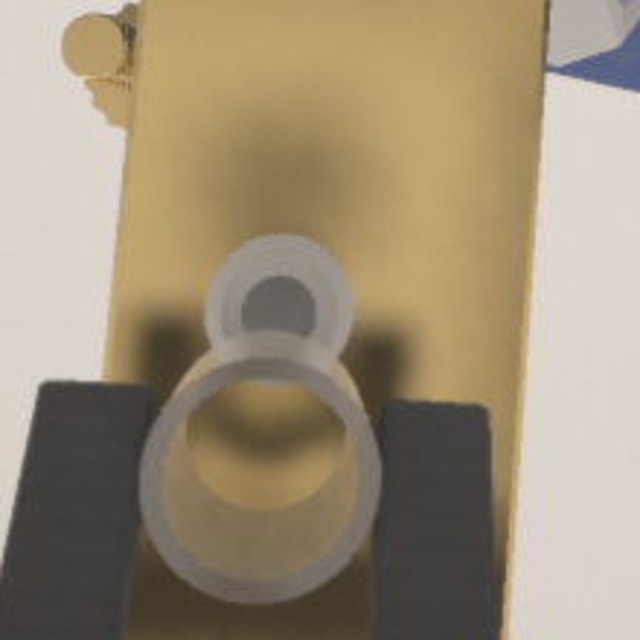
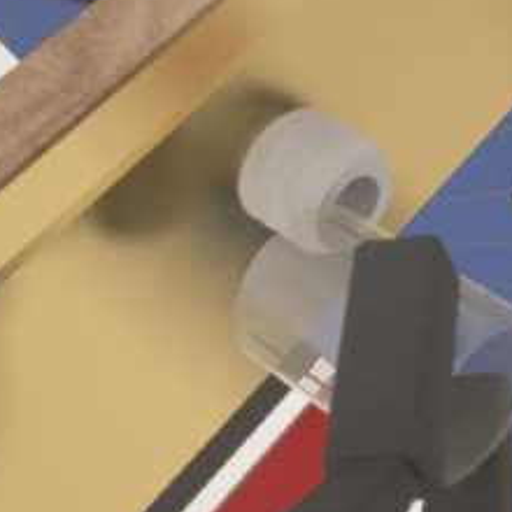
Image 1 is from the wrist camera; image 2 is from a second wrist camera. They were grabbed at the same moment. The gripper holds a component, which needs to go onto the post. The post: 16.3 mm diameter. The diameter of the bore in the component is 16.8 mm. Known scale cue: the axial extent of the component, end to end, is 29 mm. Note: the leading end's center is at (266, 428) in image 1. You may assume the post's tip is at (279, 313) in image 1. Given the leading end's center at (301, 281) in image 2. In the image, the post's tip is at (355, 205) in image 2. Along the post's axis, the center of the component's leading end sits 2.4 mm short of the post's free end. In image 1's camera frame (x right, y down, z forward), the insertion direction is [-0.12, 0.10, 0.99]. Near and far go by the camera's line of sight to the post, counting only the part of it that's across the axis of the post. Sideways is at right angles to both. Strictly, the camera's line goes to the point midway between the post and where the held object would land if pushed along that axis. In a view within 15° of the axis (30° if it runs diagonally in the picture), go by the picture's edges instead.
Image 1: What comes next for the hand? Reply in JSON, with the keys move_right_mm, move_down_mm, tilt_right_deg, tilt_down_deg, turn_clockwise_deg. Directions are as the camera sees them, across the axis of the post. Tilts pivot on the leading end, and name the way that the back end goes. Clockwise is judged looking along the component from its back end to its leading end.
{"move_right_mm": 1.2, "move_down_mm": -11.7, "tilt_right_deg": 0, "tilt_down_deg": 1, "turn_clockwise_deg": 0}
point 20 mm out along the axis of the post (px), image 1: (277, 333)
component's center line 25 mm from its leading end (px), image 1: (262, 470)
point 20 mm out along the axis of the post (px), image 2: (470, 276)
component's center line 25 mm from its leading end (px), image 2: (454, 381)
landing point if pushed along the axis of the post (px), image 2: (288, 273)
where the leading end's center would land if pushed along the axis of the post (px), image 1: (267, 424)
